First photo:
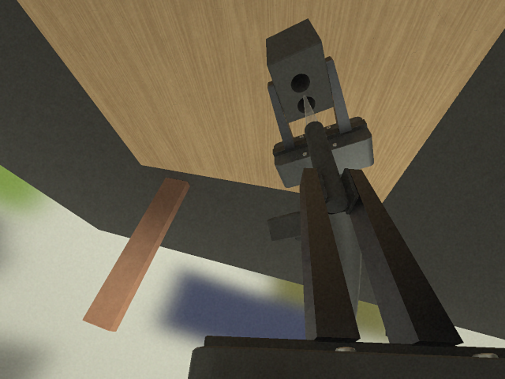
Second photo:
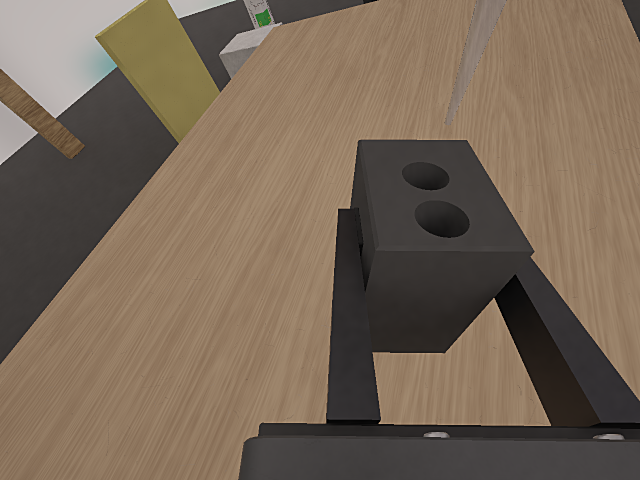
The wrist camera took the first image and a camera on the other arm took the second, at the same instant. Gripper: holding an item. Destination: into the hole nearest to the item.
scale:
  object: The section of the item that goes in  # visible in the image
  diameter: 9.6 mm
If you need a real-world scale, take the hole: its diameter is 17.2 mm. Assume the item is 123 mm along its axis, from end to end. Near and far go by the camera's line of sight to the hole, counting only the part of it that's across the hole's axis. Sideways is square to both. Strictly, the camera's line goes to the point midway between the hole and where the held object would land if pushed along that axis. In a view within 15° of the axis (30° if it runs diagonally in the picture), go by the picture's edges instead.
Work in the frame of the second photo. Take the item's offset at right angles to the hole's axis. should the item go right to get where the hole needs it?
no

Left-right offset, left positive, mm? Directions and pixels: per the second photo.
-1.3 mm

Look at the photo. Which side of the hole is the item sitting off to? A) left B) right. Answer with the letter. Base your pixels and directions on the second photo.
B

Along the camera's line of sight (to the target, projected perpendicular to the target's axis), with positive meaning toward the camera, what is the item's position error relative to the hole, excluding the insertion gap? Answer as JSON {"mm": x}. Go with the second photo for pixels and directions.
{"mm": 1.8}

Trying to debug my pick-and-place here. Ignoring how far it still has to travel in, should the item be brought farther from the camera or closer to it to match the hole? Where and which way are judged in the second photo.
Farther

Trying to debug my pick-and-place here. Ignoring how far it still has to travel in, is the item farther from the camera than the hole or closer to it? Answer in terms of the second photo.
Closer
